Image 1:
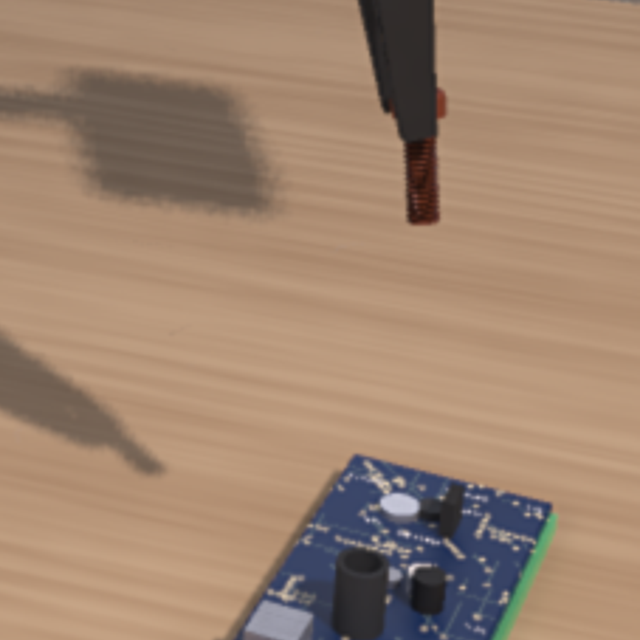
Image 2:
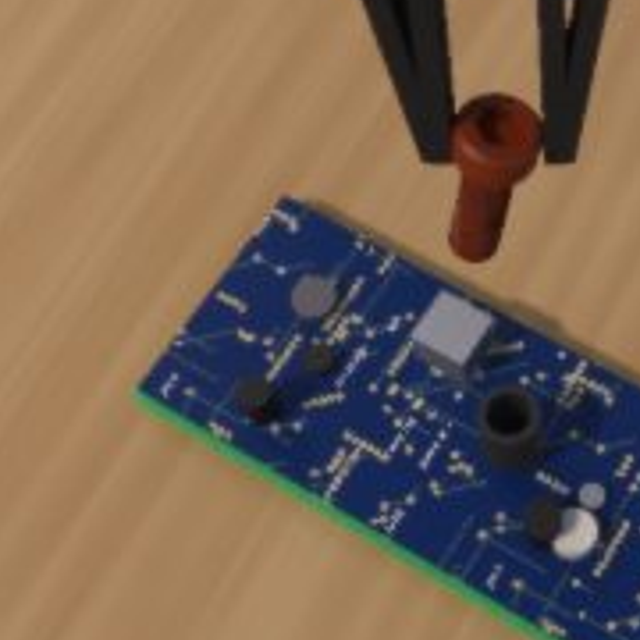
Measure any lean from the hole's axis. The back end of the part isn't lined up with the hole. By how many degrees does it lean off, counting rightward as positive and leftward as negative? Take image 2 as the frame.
+11.0°
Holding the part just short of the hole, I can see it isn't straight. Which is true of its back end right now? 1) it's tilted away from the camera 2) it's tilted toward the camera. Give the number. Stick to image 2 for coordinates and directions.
1
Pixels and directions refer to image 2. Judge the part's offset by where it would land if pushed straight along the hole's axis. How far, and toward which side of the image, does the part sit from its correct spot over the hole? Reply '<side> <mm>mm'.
left 1.3mm
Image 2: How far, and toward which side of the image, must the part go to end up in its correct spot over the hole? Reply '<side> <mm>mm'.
right 1.3mm
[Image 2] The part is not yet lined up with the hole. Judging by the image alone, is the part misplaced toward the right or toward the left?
Toward the left
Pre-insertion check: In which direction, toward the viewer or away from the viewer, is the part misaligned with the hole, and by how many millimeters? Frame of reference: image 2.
Toward the viewer, 5.2 mm
